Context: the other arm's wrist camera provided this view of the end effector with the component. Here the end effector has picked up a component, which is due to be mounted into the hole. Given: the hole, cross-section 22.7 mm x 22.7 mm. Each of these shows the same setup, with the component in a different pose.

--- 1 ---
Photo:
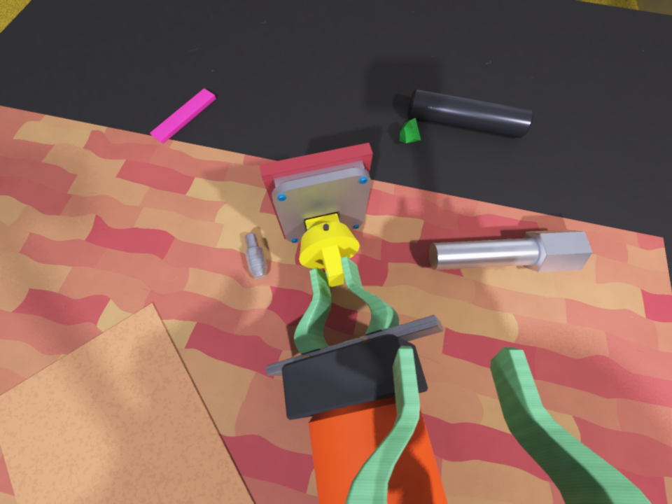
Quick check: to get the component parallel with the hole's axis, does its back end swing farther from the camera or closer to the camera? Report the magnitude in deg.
0°
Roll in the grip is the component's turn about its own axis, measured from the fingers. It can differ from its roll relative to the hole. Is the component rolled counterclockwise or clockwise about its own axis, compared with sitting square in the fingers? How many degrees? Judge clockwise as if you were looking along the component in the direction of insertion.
clockwise, 25°
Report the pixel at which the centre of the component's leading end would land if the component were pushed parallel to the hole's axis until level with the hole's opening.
(321, 223)
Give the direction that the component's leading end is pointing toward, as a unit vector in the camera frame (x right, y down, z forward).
[-0.24, -0.90, 0.35]

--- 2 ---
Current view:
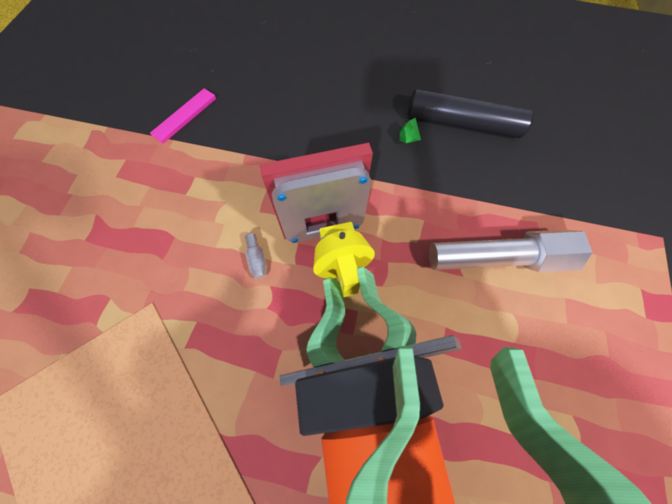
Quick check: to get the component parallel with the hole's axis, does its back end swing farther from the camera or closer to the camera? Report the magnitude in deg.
farther, 2°
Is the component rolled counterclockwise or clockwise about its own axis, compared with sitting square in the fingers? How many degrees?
clockwise, 28°
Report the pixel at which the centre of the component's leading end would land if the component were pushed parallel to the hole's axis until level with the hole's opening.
(332, 220)
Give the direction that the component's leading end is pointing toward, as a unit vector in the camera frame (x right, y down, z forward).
[-0.25, -0.89, 0.38]

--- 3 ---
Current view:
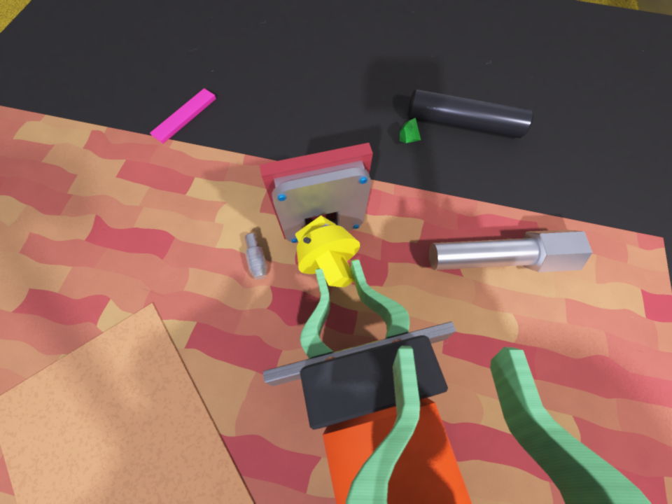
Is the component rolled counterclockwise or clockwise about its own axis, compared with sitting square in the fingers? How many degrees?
counterclockwise, 26°
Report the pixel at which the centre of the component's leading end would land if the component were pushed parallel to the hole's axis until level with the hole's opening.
(313, 221)
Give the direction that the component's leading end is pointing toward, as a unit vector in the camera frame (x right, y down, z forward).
[-0.45, -0.84, 0.32]

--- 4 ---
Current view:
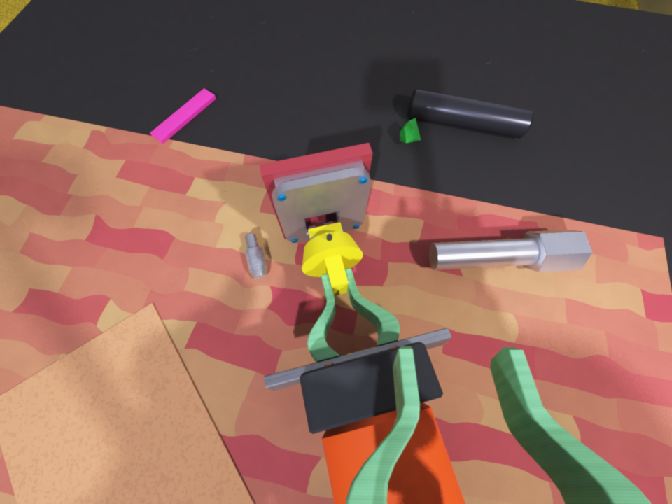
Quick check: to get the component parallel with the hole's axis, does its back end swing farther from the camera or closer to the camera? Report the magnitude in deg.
0°
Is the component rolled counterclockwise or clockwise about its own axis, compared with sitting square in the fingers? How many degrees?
0°
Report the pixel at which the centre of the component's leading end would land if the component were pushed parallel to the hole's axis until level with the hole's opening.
(322, 223)
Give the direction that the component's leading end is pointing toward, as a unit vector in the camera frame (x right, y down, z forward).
[-0.24, -0.90, 0.35]

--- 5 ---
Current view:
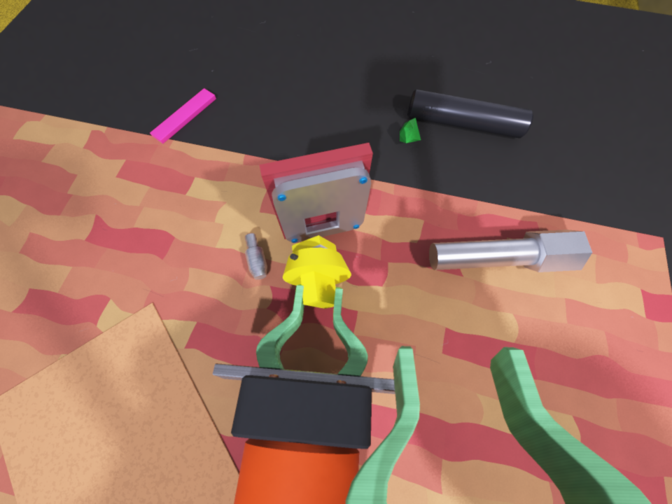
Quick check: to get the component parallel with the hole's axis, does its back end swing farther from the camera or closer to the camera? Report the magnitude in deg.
0°
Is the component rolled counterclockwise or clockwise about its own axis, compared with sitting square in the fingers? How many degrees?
counterclockwise, 30°
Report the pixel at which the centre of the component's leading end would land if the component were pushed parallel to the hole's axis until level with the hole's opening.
(309, 227)
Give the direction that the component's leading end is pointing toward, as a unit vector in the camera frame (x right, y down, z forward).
[-0.14, -0.92, 0.36]

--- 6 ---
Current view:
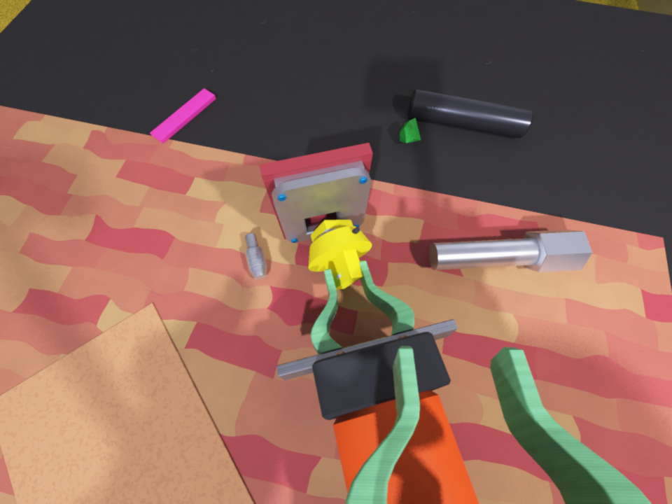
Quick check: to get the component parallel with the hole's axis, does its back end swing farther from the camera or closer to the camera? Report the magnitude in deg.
closer, 3°
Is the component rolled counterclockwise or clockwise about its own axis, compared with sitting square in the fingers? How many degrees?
clockwise, 28°
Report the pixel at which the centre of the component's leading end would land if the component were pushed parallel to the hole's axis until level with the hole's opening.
(329, 223)
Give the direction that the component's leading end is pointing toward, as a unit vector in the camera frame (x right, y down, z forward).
[-0.28, -0.92, 0.29]

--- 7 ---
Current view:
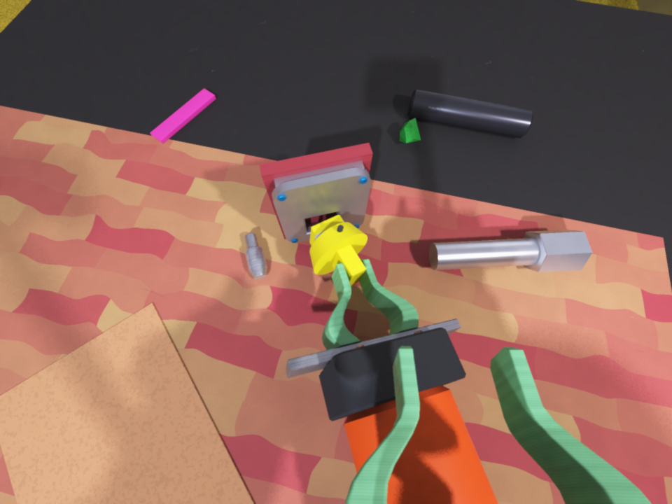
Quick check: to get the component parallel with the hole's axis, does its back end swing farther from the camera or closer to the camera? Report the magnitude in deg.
closer, 2°
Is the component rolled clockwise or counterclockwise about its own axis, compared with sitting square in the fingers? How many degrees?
counterclockwise, 6°
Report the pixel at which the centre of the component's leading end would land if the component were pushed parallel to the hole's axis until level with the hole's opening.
(322, 223)
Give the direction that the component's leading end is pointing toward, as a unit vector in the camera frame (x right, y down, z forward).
[-0.51, -0.81, 0.29]

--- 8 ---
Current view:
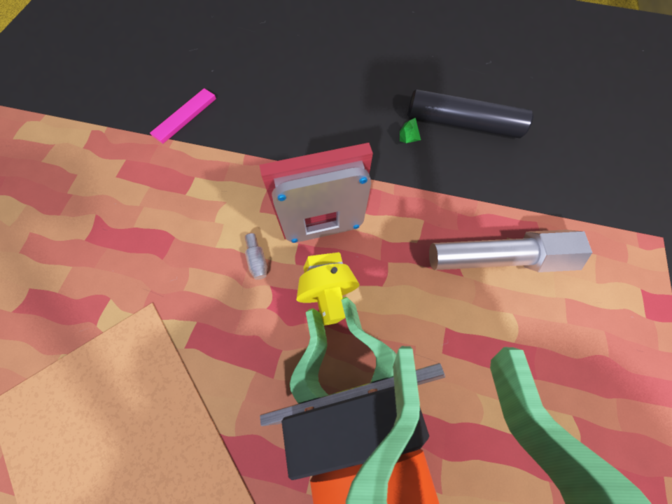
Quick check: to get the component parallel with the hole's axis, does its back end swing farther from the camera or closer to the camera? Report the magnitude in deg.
closer, 3°
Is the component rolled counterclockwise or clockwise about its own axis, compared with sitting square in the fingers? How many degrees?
clockwise, 30°
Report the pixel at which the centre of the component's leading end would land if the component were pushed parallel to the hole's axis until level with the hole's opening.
(312, 227)
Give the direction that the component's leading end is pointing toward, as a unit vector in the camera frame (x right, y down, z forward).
[-0.21, -0.93, 0.30]
